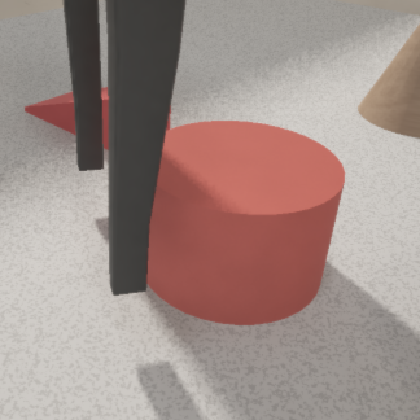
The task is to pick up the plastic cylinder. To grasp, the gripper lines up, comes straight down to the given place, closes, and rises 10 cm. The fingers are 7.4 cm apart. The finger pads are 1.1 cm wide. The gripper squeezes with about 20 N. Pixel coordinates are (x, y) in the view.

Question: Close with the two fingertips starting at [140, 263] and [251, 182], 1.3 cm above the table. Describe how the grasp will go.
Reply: It's held firmly, and lifts cleanly.
